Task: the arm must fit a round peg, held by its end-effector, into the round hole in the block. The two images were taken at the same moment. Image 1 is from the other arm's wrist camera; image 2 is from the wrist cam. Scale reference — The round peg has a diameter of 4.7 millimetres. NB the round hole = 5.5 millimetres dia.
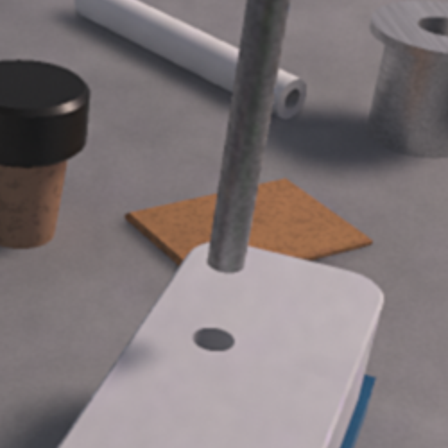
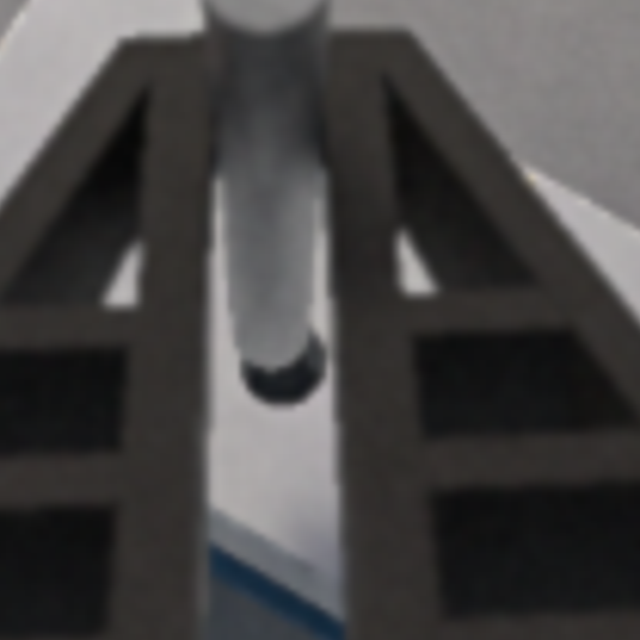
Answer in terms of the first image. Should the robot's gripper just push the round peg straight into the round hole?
Not yet. Move the round peg 0.8 mm towards the camera. Then guide it straight in.
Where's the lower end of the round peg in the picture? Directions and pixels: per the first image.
(225, 263)
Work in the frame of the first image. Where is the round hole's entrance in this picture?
(213, 339)
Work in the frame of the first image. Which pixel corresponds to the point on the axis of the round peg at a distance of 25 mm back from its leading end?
(257, 68)
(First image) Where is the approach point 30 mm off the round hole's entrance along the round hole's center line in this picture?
(249, 121)
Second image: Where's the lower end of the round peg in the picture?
(270, 327)
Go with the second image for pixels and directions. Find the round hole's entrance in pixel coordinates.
(283, 362)
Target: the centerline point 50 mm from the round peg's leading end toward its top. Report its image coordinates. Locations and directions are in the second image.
(267, 116)
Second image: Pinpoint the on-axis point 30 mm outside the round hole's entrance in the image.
(284, 266)
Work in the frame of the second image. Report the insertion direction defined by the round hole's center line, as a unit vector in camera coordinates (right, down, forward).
[-0.08, 0.39, 0.92]
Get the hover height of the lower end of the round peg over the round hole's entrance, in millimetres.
10.9 mm
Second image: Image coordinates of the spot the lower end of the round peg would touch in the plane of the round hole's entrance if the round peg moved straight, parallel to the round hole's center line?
(271, 358)
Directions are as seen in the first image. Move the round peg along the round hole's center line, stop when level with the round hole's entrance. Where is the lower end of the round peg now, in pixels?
(213, 336)
